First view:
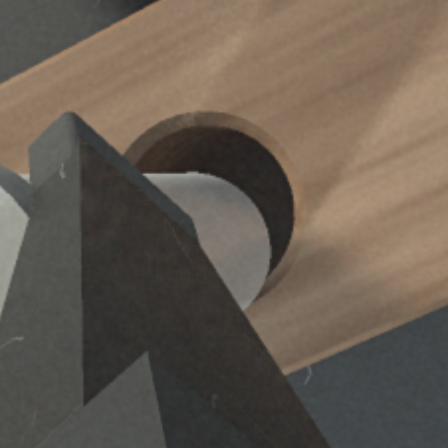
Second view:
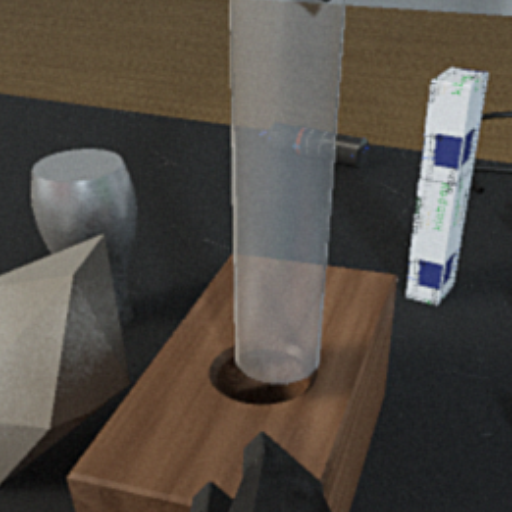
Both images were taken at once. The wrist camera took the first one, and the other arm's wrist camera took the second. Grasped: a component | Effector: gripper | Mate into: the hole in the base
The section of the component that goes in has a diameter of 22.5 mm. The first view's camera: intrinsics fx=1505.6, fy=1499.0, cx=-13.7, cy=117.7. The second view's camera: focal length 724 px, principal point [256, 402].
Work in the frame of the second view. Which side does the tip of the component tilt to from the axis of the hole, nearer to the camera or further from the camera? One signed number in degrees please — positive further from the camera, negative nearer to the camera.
0

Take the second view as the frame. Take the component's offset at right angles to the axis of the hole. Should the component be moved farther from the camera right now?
Yes

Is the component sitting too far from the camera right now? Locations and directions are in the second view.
No

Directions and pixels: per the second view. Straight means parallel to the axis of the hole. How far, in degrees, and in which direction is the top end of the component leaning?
2° to the right

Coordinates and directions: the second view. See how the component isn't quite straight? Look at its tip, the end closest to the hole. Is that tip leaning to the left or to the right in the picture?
Left

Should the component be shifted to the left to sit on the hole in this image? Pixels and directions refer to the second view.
Yes

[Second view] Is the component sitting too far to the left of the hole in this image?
No
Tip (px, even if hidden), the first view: [193, 249]
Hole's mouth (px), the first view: [203, 211]
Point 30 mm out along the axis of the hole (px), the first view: [155, 211]
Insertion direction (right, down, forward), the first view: [0.35, 0.06, 0.94]
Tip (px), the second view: [277, 360]
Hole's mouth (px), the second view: [263, 370]
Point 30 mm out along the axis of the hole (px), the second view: [261, 275]
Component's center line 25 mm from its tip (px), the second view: [279, 279]
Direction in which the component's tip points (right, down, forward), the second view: [-0.01, 0.78, 0.63]
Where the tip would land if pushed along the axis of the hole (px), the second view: [277, 378]
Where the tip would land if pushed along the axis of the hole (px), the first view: [202, 248]
